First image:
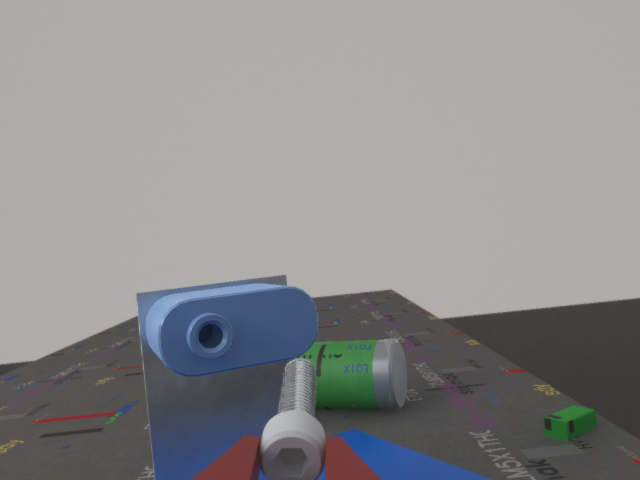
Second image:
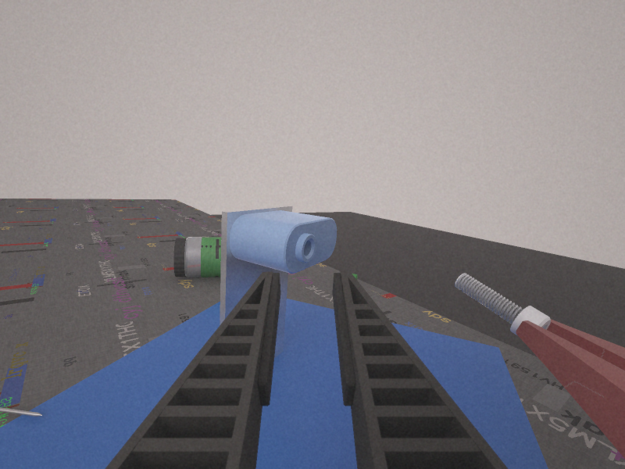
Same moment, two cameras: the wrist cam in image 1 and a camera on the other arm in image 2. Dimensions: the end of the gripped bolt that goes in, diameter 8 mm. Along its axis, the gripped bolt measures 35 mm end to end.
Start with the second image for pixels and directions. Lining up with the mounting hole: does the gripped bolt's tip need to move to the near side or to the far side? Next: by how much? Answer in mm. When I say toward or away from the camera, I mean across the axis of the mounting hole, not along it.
4.3 mm to the near side
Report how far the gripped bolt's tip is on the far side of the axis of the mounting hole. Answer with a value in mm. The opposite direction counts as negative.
4.3
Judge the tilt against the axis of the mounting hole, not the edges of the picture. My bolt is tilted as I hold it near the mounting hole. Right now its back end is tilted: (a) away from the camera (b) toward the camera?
b
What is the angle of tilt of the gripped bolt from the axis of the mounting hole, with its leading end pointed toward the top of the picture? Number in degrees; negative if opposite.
21.1
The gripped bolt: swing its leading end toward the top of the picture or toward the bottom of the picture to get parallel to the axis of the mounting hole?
down
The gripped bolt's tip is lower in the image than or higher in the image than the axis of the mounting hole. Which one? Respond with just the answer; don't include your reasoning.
higher
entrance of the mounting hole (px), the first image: (211, 336)
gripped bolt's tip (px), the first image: (300, 372)
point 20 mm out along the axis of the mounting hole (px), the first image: (225, 343)
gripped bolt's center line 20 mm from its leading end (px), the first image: (295, 418)
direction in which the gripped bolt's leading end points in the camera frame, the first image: [0.01, -0.26, 0.97]
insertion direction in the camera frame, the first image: [-0.39, 0.04, 0.92]
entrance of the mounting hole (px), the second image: (309, 248)
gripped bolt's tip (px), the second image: (460, 280)
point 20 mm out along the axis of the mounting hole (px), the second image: (341, 255)
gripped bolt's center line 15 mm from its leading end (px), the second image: (491, 300)
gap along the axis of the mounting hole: 77.3 mm
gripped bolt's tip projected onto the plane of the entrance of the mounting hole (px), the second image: (313, 248)
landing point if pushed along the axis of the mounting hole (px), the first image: (223, 335)
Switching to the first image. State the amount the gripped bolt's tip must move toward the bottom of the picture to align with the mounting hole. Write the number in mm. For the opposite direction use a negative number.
0.0
